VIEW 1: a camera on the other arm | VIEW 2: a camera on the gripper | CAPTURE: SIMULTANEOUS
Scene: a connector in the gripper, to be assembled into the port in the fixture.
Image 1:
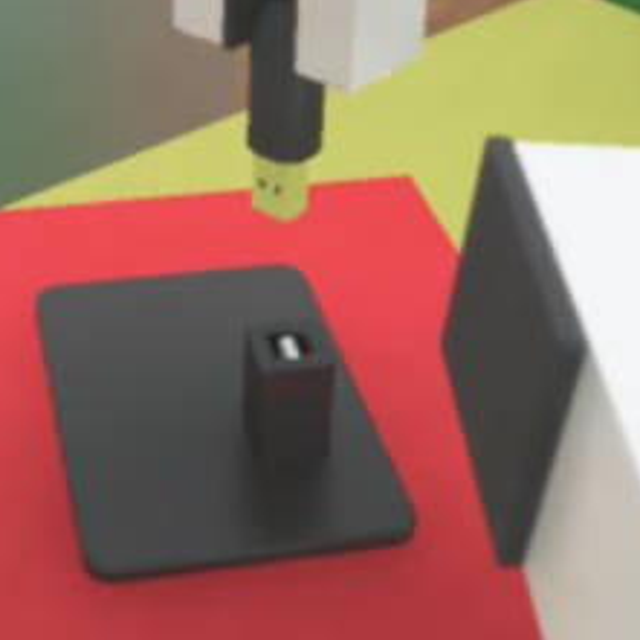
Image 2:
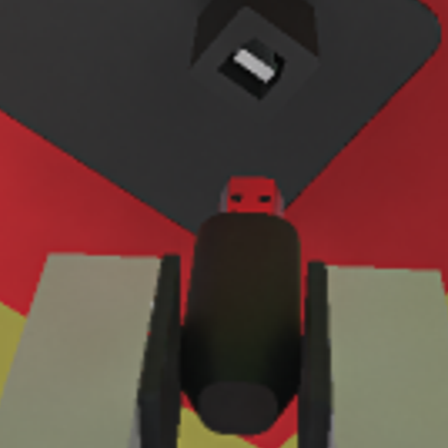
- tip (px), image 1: x=281, y=208
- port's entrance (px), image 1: x=290, y=344
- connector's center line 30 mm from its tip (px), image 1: x=288, y=54
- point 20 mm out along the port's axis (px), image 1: x=295, y=256
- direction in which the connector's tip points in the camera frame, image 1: [-0.01, 0.90, 0.44]
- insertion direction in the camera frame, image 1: [-0.02, 0.88, 0.47]
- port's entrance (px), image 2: x=254, y=67
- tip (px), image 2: x=251, y=201
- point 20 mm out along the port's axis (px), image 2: x=253, y=125
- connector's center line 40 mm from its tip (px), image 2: x=238, y=401
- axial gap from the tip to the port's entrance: 3.25 cm
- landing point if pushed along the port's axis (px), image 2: x=253, y=94
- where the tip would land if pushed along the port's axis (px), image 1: x=274, y=355
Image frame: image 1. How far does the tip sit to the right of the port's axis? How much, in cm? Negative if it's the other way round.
-0.29
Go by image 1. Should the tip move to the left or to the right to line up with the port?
right
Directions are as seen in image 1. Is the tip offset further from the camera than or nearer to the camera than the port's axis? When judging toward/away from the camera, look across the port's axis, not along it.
nearer
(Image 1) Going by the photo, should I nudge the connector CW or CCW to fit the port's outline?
Nudge it 35.8° CW.
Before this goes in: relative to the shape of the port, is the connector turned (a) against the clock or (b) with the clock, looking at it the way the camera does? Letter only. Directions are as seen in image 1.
a
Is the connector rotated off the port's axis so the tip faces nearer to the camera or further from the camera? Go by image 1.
nearer
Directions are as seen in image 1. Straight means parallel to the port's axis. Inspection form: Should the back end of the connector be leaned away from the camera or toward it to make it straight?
The back end should be leaned 1.9° toward the camera.
